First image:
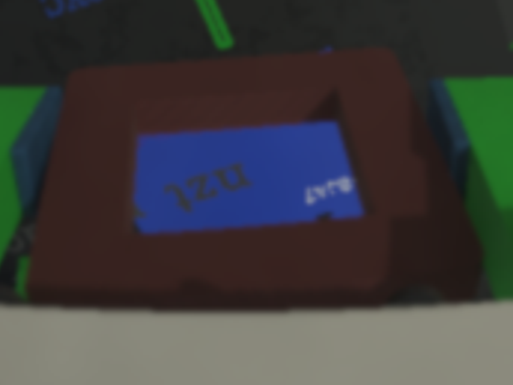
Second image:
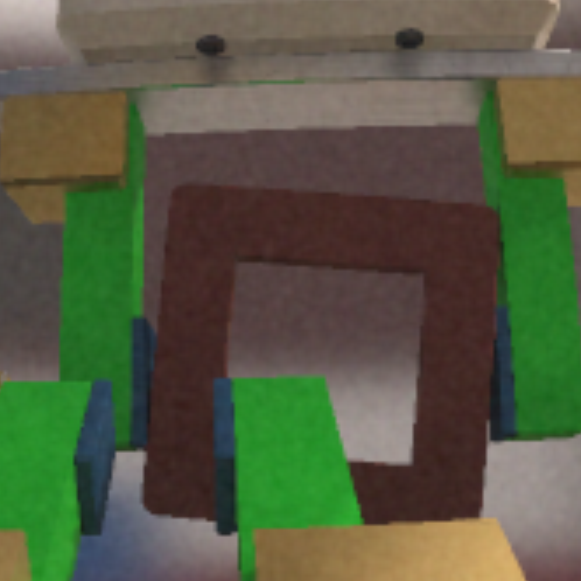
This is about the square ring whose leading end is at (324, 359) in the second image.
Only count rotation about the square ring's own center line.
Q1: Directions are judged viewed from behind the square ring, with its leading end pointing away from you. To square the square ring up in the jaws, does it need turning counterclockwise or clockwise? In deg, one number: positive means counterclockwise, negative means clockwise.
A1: -6
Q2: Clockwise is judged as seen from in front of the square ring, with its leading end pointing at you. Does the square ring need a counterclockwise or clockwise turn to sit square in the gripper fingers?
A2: counterclockwise
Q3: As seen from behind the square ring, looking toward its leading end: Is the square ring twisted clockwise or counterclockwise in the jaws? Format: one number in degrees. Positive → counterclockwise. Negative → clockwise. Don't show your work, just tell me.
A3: +6
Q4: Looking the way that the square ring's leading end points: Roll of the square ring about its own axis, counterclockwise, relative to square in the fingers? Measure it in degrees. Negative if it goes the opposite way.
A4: +6
